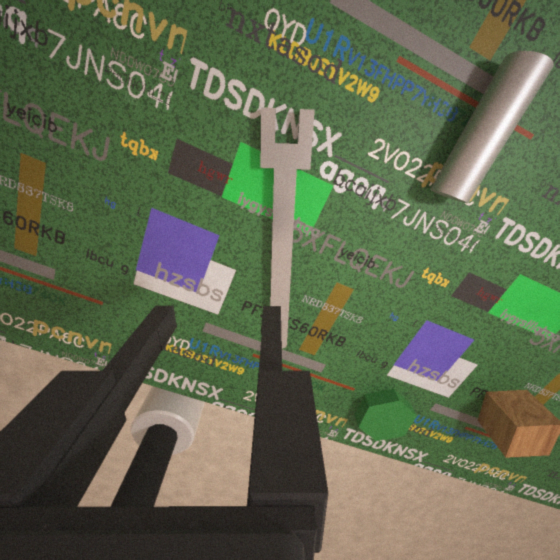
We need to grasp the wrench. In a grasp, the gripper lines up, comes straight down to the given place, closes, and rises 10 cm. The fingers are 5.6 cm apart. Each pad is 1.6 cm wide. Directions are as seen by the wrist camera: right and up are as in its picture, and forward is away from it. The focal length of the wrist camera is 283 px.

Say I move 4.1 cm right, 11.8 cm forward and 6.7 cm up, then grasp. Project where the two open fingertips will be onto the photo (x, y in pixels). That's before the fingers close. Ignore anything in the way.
[256, 237] and [309, 238]

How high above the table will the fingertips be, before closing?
1.1 cm

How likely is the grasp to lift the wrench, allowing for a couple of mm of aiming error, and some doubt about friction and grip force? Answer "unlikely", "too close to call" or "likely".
too close to call

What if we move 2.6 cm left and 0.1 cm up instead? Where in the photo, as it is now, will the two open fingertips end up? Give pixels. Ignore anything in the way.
[133, 314] and [222, 314]

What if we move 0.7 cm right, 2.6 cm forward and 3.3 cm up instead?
[198, 265] and [275, 265]

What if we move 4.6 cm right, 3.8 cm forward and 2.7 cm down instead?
[252, 345] and [325, 345]

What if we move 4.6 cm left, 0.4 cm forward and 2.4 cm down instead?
[107, 351] and [194, 351]

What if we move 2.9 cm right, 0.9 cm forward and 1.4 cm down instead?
[224, 335] and [308, 335]

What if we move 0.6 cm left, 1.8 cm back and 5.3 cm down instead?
[152, 412] and [250, 412]

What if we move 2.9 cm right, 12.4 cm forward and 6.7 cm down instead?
[245, 363] and [297, 363]

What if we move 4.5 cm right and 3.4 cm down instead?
[245, 369] and [333, 369]
